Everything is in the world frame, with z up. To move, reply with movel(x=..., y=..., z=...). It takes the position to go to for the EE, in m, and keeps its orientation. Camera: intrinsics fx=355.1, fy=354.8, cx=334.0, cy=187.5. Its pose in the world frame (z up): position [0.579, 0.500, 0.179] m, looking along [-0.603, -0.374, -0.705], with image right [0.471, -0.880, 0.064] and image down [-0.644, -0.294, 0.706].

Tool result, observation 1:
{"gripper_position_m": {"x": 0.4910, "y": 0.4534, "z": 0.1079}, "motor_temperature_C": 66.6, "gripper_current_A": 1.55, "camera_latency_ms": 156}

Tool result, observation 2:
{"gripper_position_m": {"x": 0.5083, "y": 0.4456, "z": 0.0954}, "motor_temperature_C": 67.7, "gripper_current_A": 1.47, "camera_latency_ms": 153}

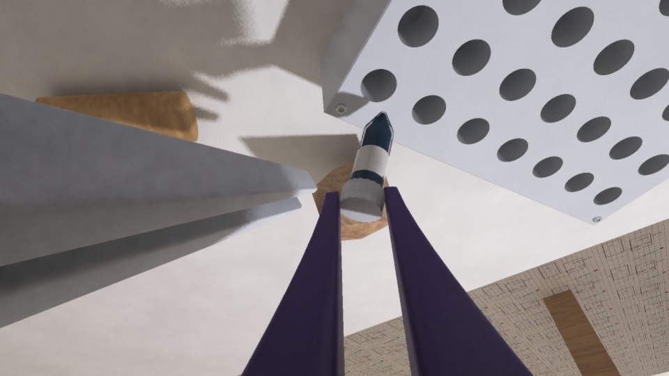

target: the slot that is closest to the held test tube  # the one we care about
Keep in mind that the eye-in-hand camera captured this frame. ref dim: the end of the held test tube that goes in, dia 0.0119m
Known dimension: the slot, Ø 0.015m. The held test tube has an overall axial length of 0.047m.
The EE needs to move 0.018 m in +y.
movel(x=0.5083, y=0.4636, z=0.0954)
